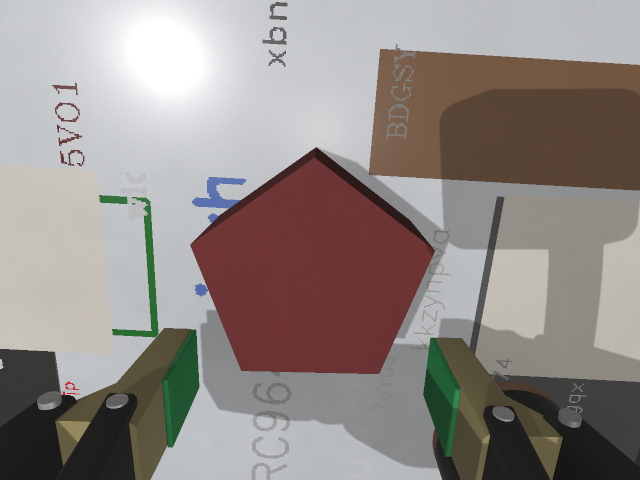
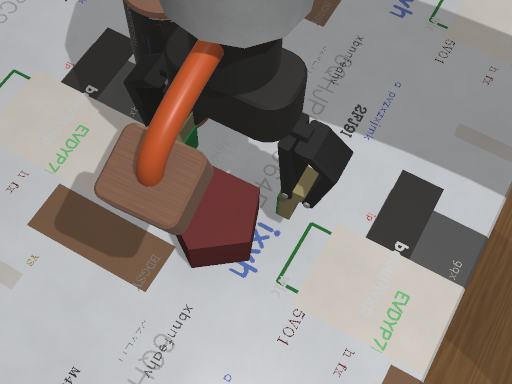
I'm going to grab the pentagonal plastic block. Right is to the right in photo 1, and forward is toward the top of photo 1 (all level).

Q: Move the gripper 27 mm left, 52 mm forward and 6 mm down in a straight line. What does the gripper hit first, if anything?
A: The pentagonal plastic block
